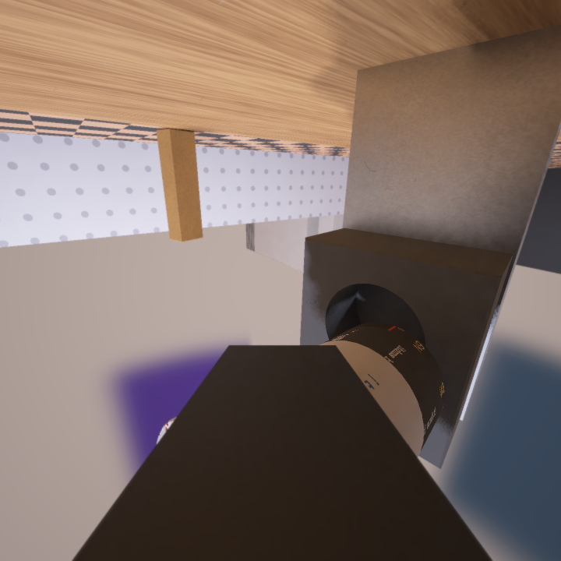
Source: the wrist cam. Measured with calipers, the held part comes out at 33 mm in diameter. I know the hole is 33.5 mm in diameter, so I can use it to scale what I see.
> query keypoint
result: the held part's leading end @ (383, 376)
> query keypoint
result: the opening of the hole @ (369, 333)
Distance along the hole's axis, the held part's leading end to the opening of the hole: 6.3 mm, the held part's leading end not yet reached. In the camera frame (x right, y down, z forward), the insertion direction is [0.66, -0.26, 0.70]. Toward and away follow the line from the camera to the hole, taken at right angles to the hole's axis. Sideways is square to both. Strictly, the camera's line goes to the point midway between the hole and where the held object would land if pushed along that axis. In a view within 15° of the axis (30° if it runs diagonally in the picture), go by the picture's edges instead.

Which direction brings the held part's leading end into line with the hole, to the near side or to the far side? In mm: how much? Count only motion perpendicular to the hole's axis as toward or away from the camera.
near side, 3.5 mm

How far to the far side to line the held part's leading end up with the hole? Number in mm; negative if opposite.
-3.5

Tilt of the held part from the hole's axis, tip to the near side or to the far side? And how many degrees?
far side, 7 degrees

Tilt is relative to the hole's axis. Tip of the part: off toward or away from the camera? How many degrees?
Away, 7°
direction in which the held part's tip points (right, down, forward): [0.65, -0.12, 0.75]
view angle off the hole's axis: 36 degrees
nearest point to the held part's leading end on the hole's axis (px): (360, 341)
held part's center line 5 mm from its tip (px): (376, 383)
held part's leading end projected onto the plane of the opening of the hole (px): (391, 366)
